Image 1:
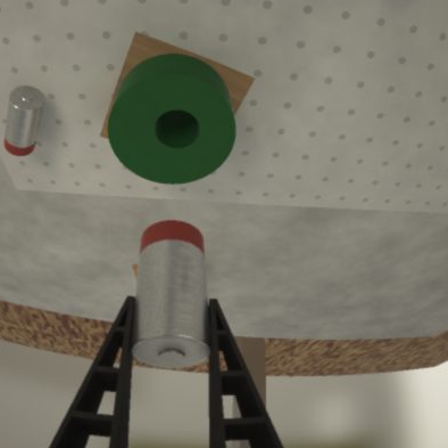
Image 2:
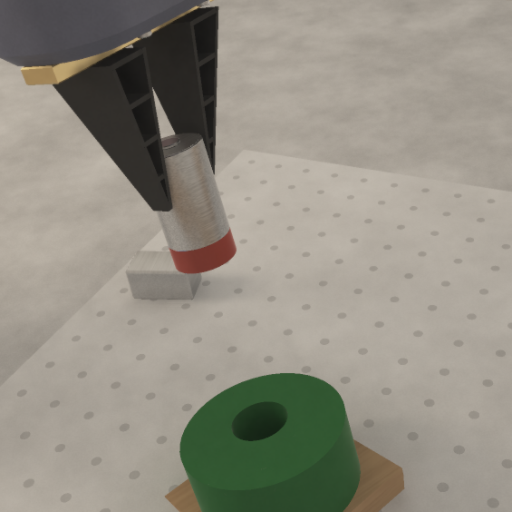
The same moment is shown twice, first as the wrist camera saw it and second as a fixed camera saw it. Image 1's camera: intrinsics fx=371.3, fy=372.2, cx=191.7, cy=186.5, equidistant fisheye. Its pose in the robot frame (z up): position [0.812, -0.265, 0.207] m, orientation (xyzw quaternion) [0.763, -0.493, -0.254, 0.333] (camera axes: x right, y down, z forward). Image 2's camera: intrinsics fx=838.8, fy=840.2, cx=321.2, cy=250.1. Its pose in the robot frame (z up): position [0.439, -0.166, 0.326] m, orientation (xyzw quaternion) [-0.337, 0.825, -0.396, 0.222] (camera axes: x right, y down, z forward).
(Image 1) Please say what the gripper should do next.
It's lined up and straight, so guide it straight in.
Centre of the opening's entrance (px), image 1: (177, 129)
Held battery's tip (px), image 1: (172, 242)
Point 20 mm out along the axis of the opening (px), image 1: (176, 148)
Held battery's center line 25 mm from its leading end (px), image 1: (171, 292)
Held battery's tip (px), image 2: (206, 257)
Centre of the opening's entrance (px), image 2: (259, 420)
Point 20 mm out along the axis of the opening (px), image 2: (248, 386)
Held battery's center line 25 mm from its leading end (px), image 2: (188, 203)
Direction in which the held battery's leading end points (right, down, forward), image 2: [0.22, 0.87, 0.45]
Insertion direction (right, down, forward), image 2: [0.22, 0.86, 0.47]
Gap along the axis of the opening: 87.4 mm
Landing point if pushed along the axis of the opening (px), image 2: (259, 420)
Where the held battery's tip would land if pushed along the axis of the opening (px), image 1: (176, 129)
